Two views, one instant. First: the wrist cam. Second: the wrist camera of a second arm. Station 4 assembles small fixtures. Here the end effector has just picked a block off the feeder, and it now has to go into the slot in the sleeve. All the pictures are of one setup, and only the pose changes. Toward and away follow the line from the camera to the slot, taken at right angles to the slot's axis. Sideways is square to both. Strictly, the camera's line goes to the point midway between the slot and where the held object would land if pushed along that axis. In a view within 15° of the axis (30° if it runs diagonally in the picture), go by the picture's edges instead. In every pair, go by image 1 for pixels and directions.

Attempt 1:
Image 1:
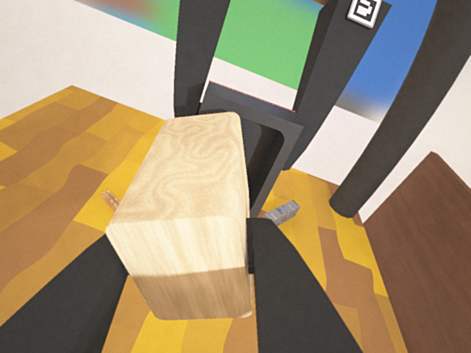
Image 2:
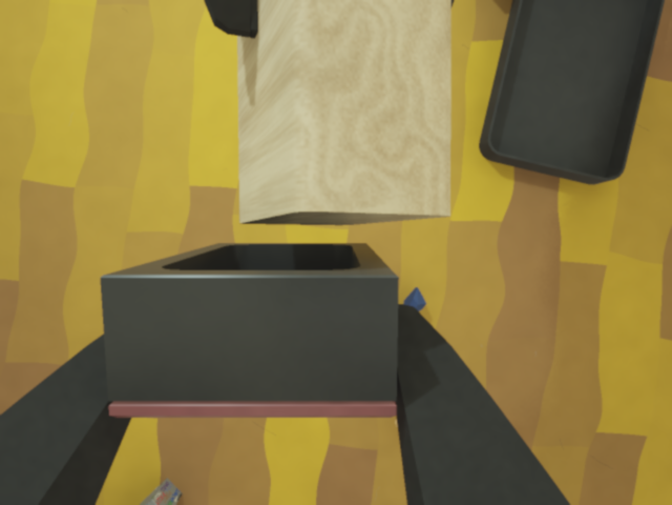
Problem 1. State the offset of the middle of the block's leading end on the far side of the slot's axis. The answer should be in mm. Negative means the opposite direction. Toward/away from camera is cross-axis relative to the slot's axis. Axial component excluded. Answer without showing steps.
-6.8
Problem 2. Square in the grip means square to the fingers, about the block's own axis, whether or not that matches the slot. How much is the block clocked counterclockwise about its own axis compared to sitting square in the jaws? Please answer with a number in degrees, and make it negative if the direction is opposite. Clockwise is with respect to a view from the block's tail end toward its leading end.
6

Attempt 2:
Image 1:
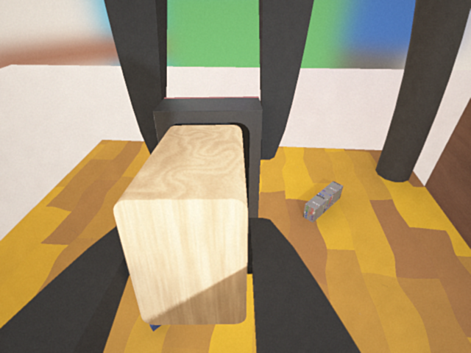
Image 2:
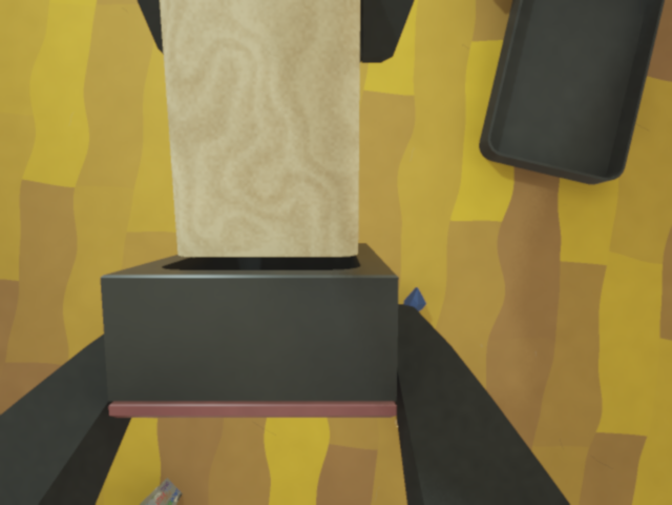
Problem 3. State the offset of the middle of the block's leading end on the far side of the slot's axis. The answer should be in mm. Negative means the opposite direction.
-1.8
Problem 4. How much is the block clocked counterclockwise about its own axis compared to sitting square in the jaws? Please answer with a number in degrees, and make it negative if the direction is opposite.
0

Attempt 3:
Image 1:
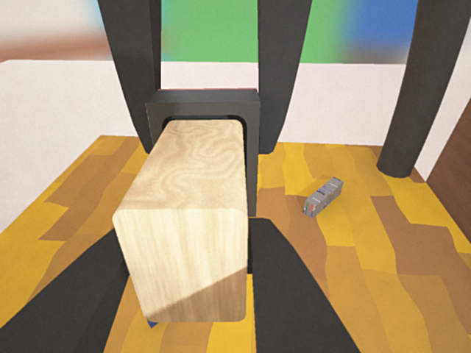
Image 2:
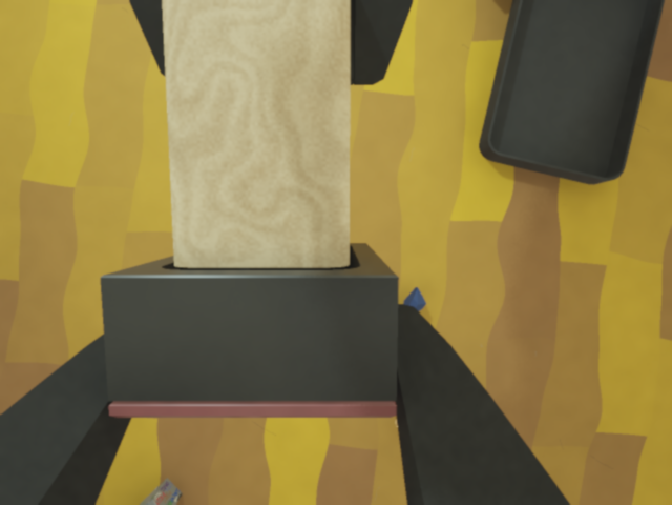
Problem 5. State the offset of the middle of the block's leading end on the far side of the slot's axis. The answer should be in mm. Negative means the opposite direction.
0.0
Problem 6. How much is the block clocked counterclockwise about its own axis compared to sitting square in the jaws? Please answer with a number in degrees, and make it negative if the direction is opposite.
0

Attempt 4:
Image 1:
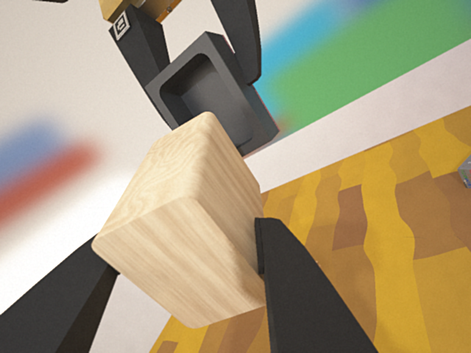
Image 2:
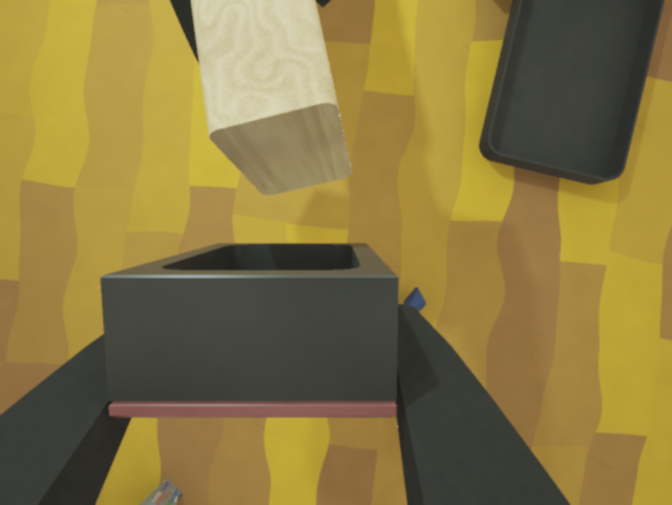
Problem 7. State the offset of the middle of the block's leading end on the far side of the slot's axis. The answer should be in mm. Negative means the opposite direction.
-0.4
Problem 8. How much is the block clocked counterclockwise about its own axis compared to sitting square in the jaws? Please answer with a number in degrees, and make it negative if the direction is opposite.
30

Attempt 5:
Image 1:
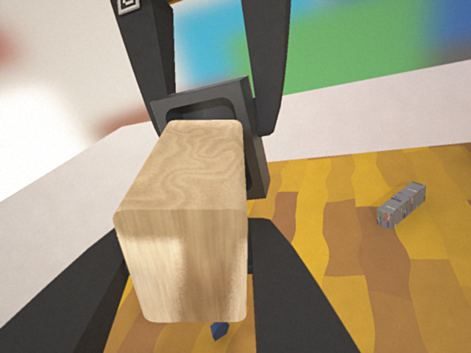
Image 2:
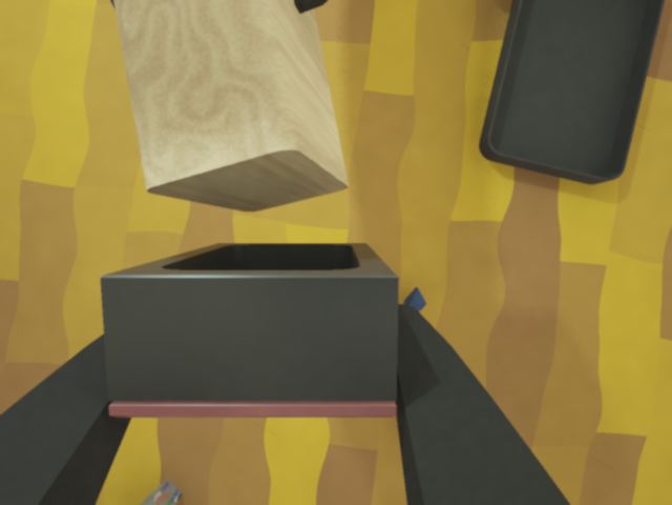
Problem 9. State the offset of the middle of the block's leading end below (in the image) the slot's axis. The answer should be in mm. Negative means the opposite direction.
2.3
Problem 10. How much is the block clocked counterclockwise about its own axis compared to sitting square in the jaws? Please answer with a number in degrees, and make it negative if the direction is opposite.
0
